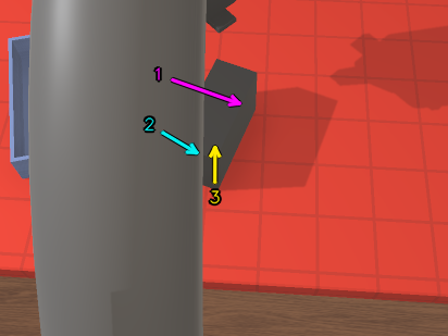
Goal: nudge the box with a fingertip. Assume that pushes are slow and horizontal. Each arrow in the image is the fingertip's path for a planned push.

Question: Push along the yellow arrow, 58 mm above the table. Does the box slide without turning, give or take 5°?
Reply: Yes.

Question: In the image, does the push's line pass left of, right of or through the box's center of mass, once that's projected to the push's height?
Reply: Through it

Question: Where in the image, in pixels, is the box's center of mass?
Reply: (217, 124)

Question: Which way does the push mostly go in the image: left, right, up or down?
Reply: up

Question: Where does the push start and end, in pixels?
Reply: From (214, 182) to (215, 147)
